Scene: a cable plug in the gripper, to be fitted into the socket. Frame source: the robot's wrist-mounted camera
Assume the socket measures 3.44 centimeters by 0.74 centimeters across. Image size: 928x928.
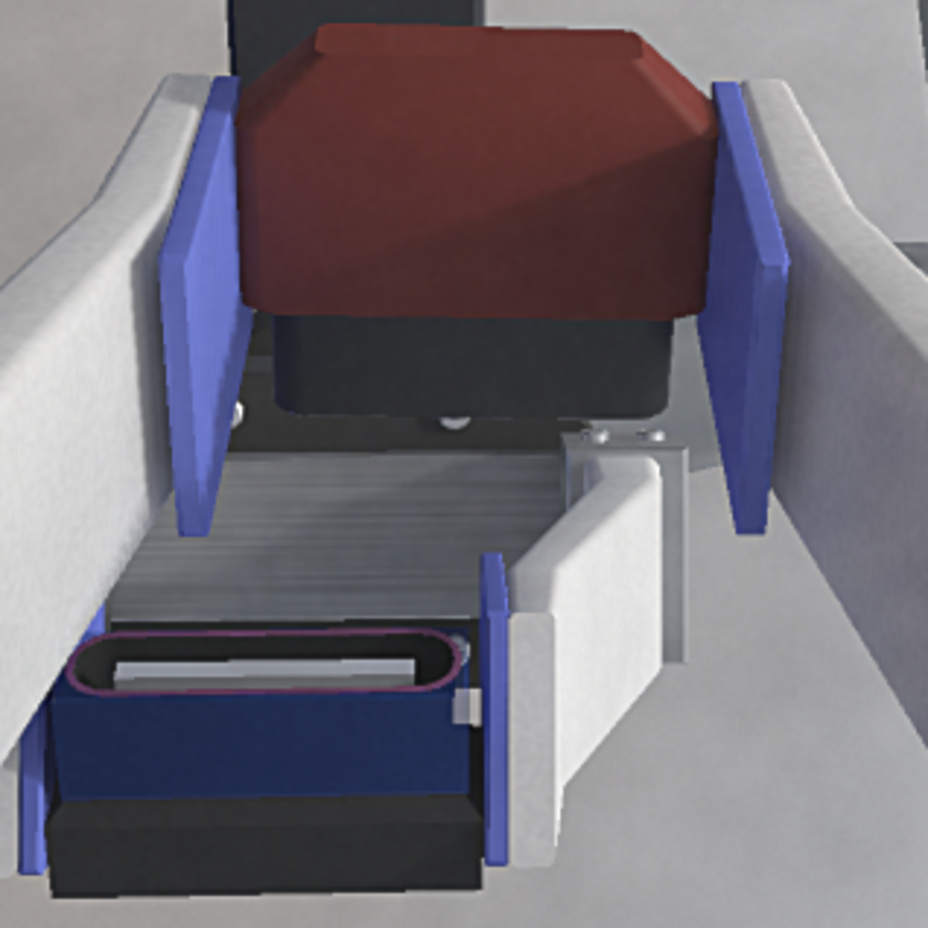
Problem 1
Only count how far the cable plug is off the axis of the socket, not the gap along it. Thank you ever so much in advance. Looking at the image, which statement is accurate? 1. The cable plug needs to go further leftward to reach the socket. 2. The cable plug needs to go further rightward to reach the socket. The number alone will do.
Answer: 1
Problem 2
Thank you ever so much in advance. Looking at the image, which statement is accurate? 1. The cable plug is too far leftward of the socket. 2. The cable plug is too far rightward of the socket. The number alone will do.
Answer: 2
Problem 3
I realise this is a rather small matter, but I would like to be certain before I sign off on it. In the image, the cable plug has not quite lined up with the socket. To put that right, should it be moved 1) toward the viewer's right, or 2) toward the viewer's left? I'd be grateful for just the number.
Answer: 2
